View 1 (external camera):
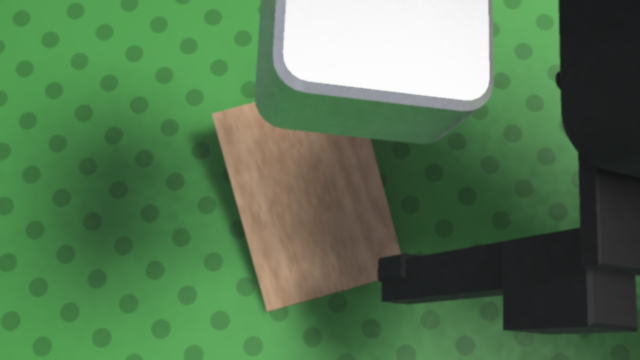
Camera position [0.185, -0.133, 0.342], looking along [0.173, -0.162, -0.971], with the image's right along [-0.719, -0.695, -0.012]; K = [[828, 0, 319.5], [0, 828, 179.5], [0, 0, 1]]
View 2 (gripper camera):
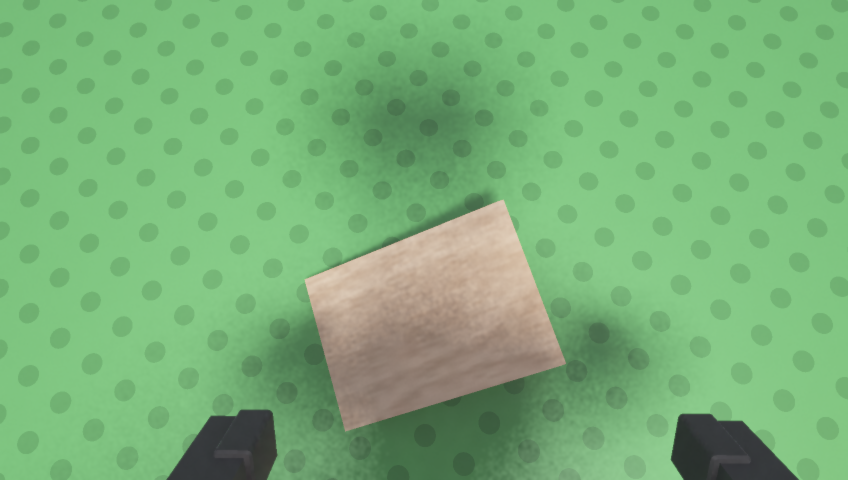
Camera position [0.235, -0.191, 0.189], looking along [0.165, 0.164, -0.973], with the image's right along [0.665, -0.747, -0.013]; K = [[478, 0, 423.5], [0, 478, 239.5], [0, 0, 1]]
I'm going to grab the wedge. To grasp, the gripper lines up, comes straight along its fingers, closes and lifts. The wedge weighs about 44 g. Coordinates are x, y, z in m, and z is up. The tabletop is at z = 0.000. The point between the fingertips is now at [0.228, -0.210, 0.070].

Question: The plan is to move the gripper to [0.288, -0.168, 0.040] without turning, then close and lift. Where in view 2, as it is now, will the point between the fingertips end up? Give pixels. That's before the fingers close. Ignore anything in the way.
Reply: [485, 183]

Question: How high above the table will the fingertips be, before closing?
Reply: 0.040 m

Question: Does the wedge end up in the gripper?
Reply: No.

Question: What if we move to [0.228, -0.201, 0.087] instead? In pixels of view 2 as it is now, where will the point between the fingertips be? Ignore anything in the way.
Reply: [446, 416]

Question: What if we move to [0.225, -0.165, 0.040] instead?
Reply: [347, 321]
